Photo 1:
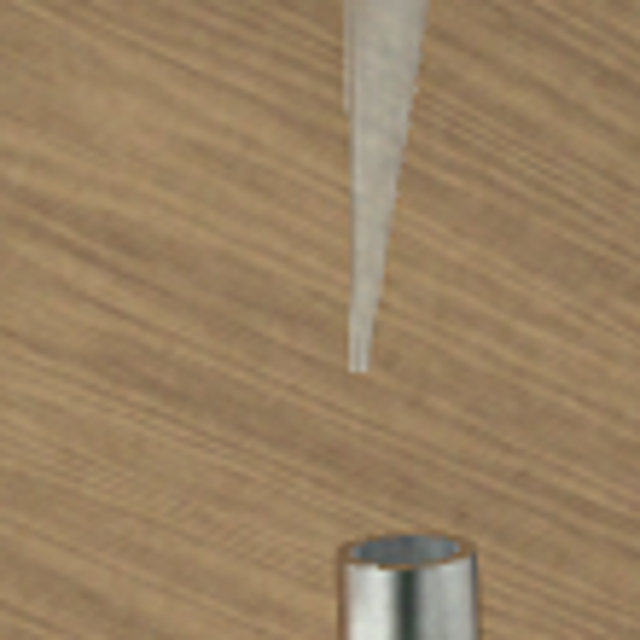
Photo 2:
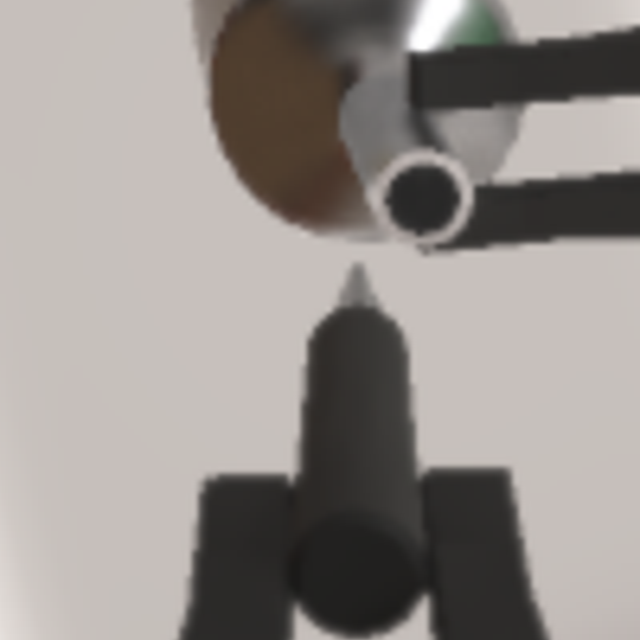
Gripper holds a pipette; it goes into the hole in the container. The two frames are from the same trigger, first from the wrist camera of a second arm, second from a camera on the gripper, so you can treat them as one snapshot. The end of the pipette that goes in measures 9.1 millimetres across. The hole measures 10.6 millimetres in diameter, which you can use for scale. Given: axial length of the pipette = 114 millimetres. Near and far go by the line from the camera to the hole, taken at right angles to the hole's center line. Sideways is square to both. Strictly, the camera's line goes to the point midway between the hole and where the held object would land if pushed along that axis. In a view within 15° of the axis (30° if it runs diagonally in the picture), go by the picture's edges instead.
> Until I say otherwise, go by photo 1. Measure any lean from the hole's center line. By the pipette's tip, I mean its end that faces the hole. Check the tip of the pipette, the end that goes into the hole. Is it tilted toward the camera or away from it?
Toward the camera
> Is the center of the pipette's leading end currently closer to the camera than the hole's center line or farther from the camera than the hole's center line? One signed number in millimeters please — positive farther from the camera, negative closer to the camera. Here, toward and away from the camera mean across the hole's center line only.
11.2
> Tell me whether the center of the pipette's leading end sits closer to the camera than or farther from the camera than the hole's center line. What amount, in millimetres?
Farther, 11.2 mm
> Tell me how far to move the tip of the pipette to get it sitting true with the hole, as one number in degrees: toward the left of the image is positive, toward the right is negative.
-7°
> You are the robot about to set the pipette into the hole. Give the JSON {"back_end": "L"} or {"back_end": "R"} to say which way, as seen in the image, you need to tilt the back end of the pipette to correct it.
{"back_end": "L"}
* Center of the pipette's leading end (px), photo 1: (358, 372)
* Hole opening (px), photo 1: (405, 549)
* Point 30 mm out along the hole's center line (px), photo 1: (393, 242)
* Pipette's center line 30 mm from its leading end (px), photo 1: (382, 77)
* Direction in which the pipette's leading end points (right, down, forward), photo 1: [-0.08, 0.99, 0.13]
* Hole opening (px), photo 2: (423, 199)
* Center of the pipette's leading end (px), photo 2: (357, 270)
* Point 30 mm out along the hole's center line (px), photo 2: (458, 271)
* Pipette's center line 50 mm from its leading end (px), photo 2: (357, 371)
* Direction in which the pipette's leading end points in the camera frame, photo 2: [-0.01, -0.19, 0.98]
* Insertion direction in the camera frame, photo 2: [-0.13, -0.30, 0.95]
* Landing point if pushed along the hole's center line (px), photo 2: (344, 232)
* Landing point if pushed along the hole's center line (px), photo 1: (365, 523)
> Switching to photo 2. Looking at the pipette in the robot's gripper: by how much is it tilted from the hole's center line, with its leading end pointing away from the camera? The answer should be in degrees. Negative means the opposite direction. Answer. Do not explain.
9
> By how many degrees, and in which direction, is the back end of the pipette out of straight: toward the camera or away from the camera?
9°, toward the camera
